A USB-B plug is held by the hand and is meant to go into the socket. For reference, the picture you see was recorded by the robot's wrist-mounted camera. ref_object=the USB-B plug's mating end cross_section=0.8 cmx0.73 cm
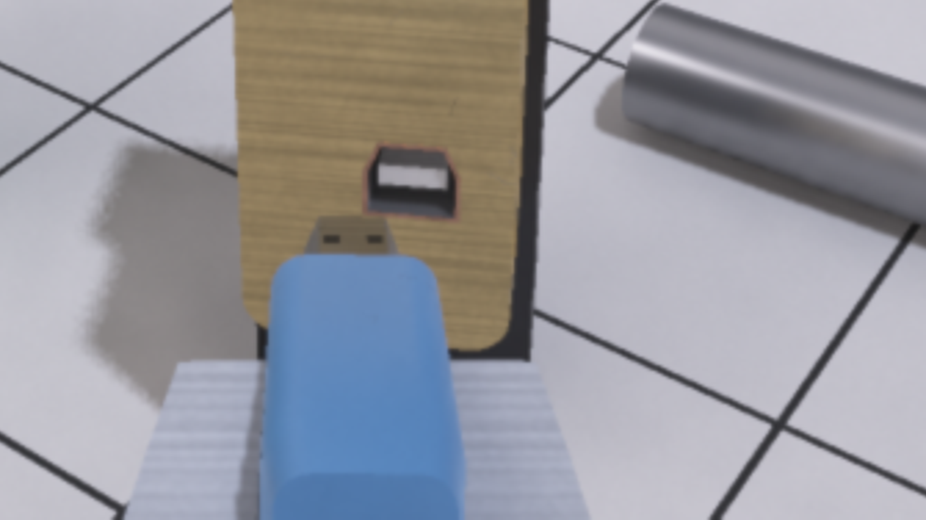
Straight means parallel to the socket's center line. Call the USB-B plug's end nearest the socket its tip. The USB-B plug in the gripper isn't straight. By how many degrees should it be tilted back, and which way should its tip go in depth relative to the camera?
20°, tip toward the camera
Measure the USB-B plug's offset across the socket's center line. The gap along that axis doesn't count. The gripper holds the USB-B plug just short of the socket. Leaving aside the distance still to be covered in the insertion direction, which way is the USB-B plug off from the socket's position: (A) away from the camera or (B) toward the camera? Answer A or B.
B
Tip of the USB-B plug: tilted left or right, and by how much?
Left by 6°
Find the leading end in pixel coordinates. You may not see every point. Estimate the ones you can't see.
[351, 256]
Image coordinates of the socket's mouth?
[411, 182]
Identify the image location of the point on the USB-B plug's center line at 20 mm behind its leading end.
[355, 355]
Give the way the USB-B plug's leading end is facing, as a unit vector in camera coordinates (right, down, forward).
[-0.02, -0.11, 0.99]
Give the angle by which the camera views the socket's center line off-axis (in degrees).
38
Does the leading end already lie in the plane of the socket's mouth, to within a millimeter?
No
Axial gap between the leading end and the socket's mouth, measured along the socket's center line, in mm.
17.5 mm
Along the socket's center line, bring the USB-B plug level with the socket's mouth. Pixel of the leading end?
[376, 132]
